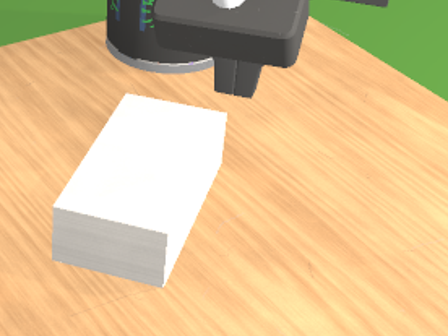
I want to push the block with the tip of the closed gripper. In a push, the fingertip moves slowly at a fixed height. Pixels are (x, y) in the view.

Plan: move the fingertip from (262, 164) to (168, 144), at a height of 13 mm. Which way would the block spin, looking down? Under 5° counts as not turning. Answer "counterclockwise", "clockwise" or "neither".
counterclockwise

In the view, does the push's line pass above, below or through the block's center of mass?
Above it

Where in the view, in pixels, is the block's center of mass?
(143, 183)

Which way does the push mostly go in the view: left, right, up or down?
left
